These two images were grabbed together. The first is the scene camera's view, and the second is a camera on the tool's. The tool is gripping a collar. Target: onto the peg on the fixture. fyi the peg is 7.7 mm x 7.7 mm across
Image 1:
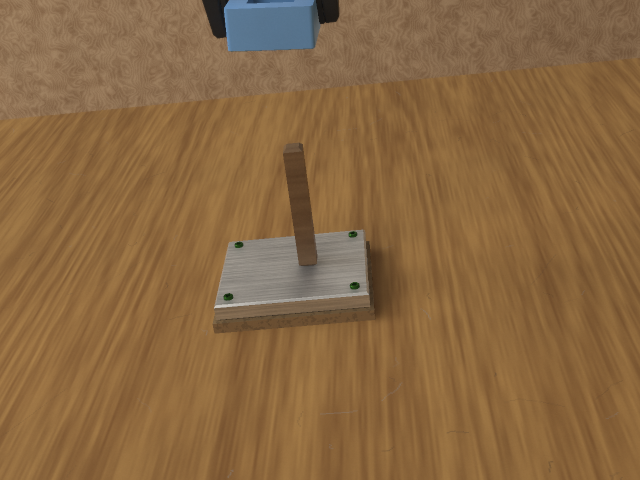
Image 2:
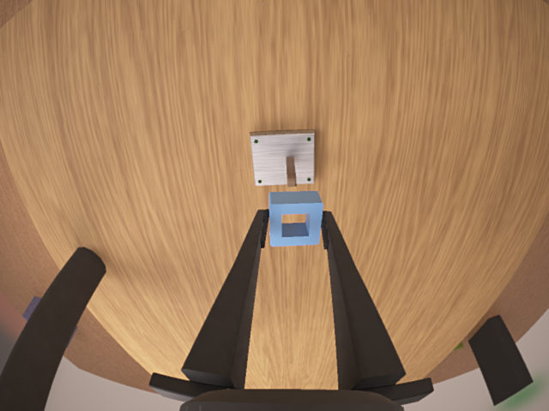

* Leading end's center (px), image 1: (275, 38)
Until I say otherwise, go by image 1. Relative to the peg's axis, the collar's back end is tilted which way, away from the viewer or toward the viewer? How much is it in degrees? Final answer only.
0 degrees
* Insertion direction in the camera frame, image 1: [0.11, 0.88, 0.47]
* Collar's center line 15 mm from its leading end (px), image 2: (295, 225)
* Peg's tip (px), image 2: (291, 183)
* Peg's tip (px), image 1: (292, 145)
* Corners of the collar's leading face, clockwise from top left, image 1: (240, 28), (320, 26), (315, 49), (227, 52)
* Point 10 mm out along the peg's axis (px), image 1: (289, 122)
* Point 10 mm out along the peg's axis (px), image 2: (292, 189)
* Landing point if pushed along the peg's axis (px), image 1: (290, 145)
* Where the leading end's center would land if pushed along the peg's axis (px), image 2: (291, 183)
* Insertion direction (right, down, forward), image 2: [0.00, -0.53, 0.85]
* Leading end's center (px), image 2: (293, 212)
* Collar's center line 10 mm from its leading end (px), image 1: (273, 11)
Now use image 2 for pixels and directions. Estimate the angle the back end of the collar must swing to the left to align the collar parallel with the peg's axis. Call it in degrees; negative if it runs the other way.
3
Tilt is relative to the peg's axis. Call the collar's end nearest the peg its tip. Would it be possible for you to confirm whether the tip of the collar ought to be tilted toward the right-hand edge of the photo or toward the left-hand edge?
It ought to be tilted toward the right-hand edge.
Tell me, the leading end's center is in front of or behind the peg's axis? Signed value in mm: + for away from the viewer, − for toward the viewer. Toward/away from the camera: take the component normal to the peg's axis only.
-0.4
